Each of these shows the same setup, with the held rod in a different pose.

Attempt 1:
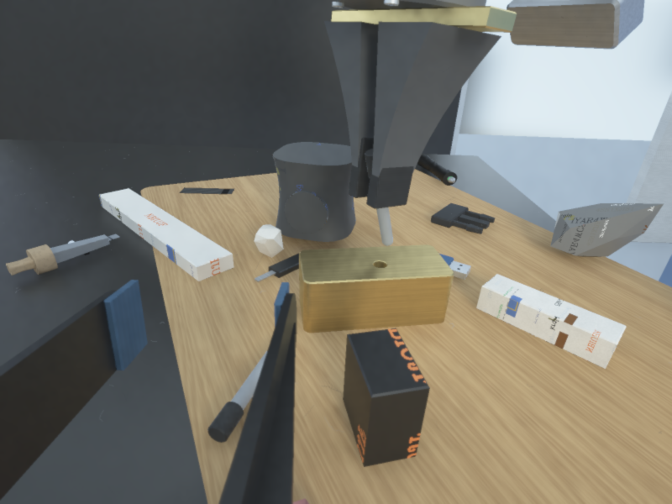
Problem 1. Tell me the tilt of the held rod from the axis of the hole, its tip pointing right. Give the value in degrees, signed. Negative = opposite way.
13
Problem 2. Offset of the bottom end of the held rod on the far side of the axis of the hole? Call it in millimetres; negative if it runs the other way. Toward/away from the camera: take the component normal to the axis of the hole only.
11
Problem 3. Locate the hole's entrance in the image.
(380, 264)
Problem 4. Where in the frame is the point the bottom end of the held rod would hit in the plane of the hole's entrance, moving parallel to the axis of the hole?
(387, 255)

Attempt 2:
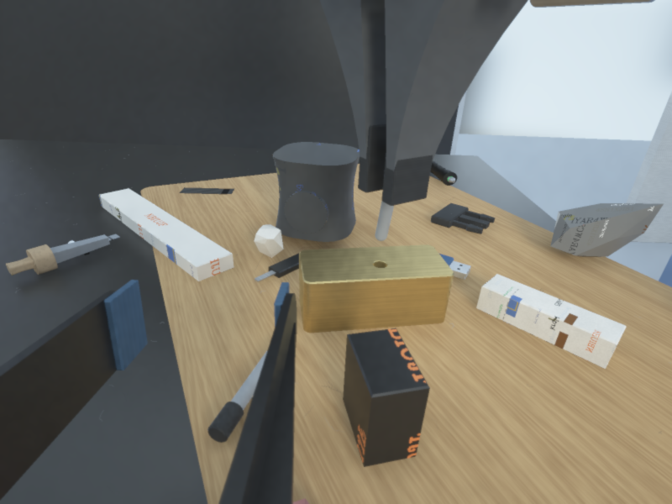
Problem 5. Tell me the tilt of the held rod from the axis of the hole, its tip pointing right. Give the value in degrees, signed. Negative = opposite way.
-5
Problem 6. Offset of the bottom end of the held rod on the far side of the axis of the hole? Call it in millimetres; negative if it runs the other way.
-1
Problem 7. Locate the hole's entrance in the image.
(380, 264)
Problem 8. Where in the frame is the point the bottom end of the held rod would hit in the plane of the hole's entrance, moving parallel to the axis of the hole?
(377, 264)

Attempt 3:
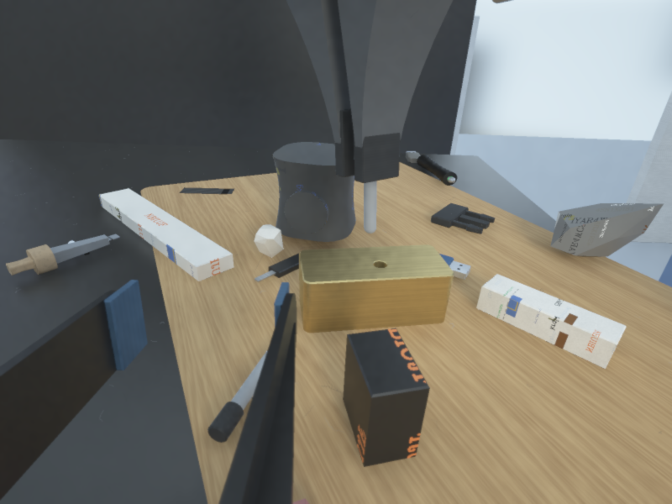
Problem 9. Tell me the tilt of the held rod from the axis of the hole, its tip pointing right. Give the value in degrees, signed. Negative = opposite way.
5
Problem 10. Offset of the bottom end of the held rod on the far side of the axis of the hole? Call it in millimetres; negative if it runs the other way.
-4
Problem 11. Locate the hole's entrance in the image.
(380, 264)
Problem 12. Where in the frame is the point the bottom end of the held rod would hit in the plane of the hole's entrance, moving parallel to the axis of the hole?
(367, 266)

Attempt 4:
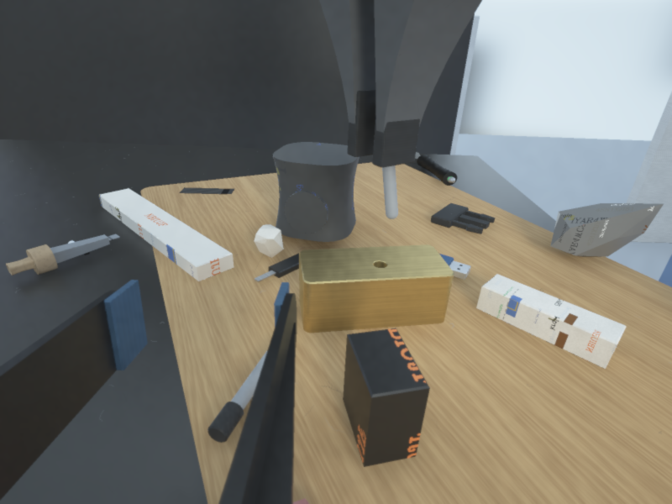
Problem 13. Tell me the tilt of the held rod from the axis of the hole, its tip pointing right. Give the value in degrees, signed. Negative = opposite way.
10
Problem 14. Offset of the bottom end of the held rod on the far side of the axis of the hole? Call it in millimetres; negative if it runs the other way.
-1
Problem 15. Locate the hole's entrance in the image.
(380, 264)
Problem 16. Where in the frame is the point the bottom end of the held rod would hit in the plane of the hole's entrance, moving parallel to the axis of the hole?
(387, 265)

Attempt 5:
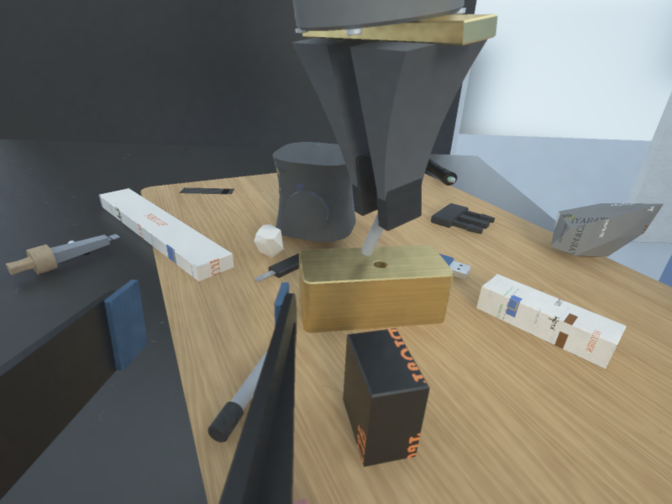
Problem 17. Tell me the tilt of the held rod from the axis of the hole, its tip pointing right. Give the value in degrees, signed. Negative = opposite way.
-16
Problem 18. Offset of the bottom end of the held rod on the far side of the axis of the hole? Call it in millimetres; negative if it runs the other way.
3
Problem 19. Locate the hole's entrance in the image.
(380, 264)
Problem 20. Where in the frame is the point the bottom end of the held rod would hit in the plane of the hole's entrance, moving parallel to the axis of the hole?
(364, 259)

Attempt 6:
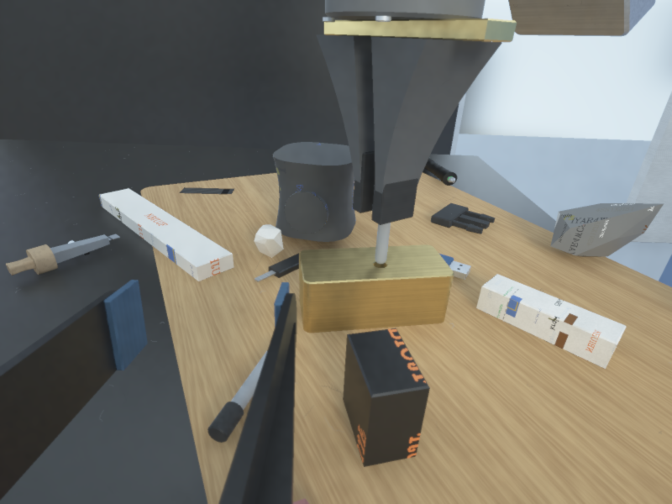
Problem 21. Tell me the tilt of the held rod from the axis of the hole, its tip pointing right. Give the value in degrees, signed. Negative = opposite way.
0
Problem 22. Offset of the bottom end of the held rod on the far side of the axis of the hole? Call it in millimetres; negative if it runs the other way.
0
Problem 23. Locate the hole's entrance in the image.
(380, 264)
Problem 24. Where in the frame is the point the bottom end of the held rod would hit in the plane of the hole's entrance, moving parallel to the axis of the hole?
(380, 264)

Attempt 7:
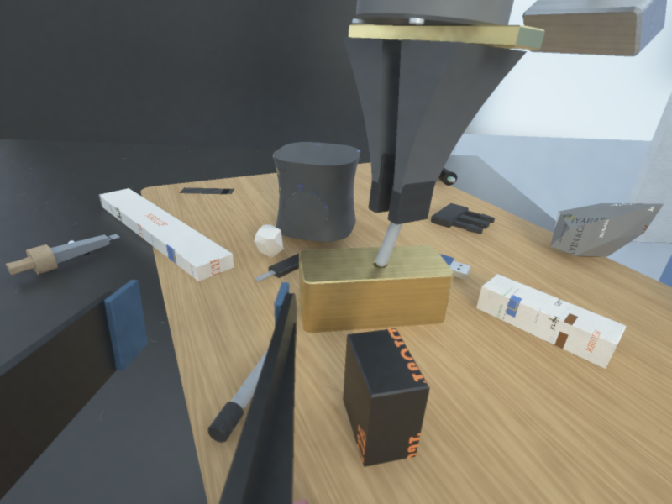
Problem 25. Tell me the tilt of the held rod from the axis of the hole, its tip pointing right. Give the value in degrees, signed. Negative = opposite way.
-15
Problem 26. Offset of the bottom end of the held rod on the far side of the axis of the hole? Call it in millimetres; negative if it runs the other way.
-2
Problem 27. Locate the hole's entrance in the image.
(380, 264)
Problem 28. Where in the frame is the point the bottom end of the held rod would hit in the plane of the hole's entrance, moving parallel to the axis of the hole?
(379, 266)

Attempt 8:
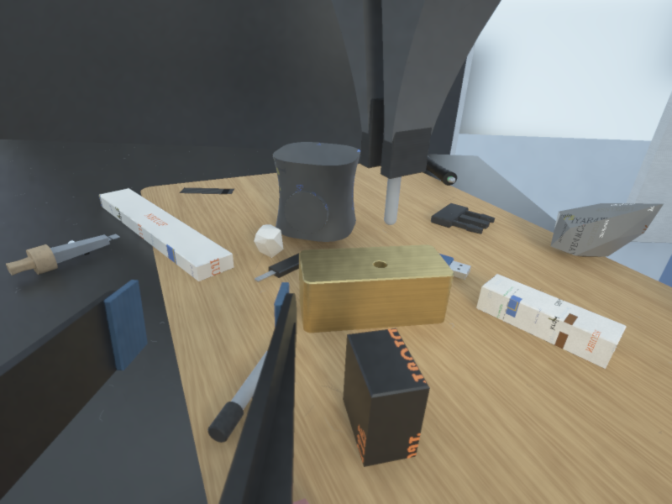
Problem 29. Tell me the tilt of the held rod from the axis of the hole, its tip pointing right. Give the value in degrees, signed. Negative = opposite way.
0
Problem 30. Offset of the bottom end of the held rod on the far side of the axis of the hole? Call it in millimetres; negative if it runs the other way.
-3
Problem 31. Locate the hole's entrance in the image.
(380, 264)
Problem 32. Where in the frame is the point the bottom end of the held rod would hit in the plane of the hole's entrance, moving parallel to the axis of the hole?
(384, 267)
